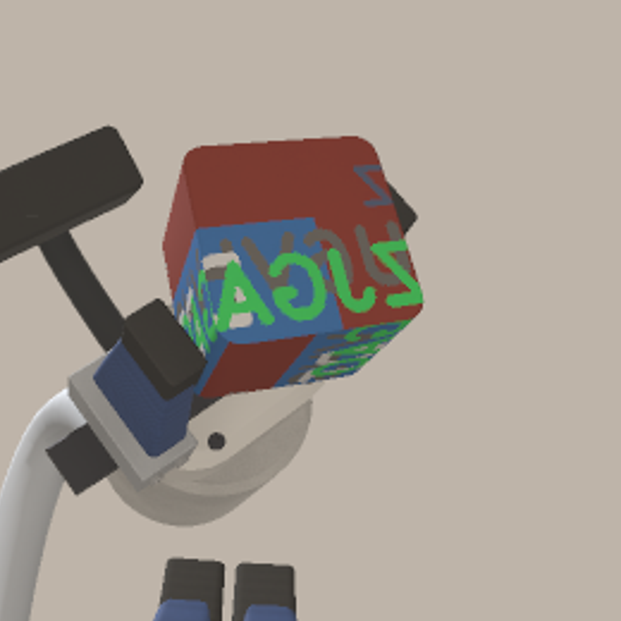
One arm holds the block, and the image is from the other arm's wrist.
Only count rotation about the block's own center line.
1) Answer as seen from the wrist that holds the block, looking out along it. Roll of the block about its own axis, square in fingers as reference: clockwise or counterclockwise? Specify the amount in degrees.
Counterclockwise, 26°
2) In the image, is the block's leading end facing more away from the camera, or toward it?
Toward
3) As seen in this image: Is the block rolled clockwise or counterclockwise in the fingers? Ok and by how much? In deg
Clockwise, 26°
